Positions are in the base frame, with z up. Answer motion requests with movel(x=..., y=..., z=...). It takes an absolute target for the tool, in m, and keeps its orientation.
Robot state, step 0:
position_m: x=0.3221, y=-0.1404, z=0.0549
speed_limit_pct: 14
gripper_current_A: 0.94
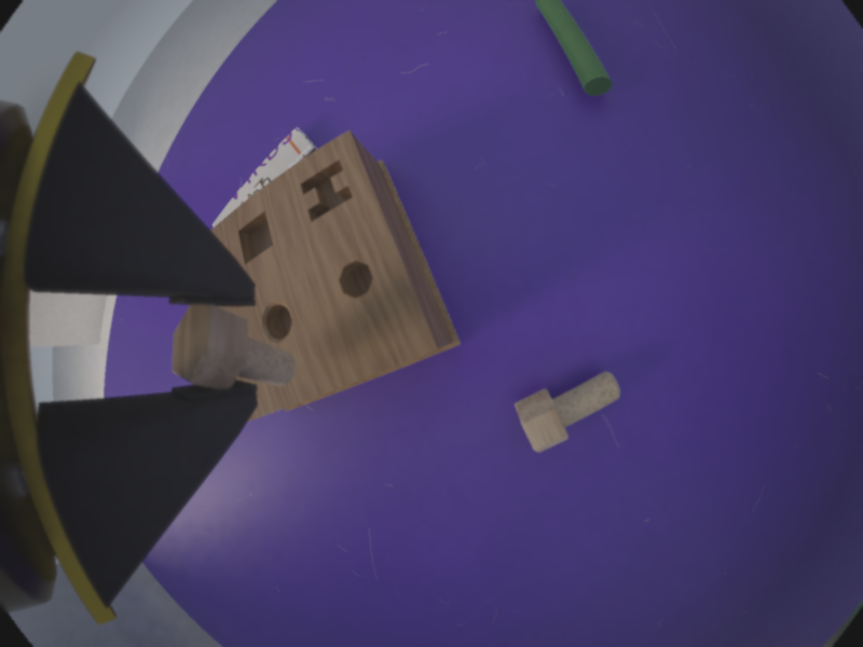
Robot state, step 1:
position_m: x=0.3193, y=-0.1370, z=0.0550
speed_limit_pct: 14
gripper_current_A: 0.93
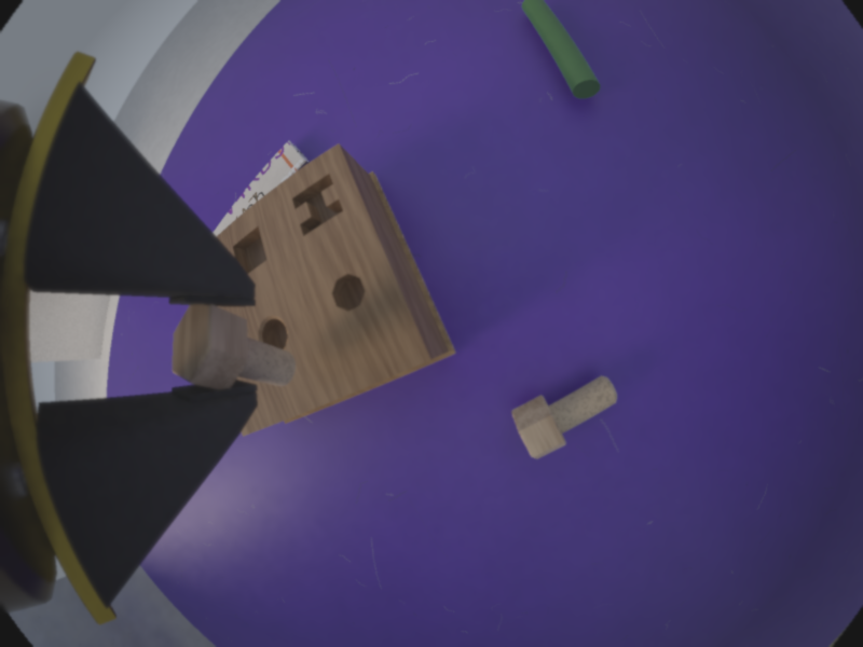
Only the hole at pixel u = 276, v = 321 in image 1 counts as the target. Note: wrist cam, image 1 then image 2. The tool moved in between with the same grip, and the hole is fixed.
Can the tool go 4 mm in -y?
movel(x=0.3193, y=-0.1410, z=0.0550)
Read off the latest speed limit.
14%
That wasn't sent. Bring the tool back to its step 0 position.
movel(x=0.3221, y=-0.1404, z=0.0549)
